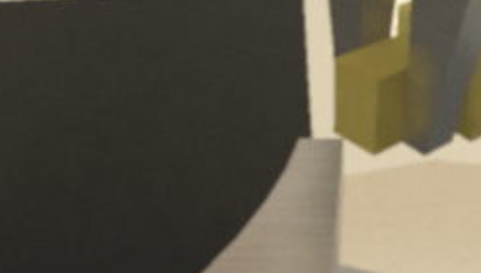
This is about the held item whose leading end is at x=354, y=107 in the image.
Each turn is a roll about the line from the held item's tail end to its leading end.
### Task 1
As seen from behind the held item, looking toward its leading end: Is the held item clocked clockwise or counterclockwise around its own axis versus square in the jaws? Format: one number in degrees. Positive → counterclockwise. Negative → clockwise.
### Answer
-3.3
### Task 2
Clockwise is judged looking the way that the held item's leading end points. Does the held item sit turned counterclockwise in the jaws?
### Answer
no
